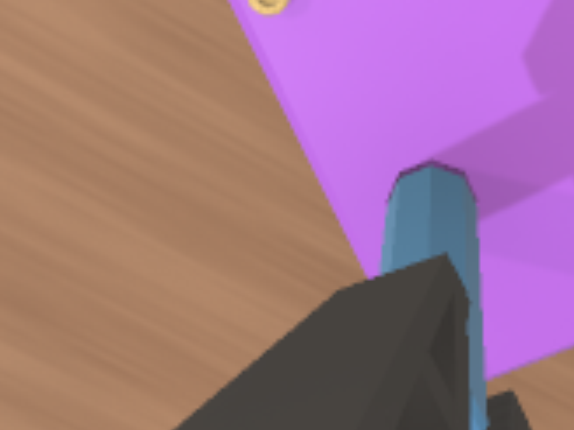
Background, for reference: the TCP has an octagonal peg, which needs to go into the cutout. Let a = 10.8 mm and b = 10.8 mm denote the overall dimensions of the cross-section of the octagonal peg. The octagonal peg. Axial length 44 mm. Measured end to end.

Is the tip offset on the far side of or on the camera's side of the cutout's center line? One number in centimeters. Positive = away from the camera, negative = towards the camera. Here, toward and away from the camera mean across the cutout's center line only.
0.00
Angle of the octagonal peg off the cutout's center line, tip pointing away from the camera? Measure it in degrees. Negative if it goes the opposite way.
0
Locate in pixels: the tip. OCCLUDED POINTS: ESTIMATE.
(432, 204)
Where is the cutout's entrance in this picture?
(432, 201)
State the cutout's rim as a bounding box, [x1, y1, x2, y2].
[388, 161, 475, 240]
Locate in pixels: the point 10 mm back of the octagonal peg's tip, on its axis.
(430, 244)
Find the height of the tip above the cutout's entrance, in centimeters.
0.10 cm
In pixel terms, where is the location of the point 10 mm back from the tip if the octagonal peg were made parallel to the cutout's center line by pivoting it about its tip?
(430, 244)
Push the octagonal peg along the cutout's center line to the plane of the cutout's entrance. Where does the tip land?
(432, 201)
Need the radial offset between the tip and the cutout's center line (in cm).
0.00 cm
